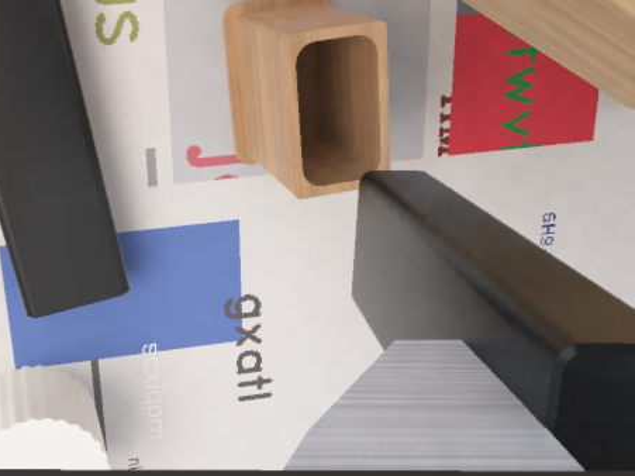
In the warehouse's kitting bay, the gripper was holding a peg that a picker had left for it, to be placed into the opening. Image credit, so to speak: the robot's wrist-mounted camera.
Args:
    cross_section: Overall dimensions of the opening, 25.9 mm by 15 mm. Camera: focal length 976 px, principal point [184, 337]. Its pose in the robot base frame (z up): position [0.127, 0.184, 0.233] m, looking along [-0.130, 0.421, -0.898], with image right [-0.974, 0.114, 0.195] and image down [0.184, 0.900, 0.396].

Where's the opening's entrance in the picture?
[339, 112]

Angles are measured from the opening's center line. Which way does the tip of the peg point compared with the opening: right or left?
Right

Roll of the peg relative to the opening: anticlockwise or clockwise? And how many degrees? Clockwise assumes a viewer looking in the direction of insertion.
8 degrees clockwise

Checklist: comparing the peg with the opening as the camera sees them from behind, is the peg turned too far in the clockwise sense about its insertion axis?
Yes

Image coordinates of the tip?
[390, 239]

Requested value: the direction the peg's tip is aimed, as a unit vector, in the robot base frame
[-0.18, 0.11, -0.98]

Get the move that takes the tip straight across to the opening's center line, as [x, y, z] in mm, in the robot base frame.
[0.1, -16.7, 0.0]

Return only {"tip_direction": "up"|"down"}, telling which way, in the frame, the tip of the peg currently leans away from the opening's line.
{"tip_direction": "down"}

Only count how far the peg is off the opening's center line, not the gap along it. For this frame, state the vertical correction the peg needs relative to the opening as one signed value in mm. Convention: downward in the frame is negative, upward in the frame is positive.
+17 mm

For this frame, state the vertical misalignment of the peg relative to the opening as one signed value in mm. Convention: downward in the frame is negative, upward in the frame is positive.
-17 mm

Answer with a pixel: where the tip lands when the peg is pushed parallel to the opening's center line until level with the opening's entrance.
[344, 202]

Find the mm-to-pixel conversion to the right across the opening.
5.3

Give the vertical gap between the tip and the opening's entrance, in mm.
23

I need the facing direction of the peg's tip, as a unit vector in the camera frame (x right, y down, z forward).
[-0.01, -0.32, 0.95]
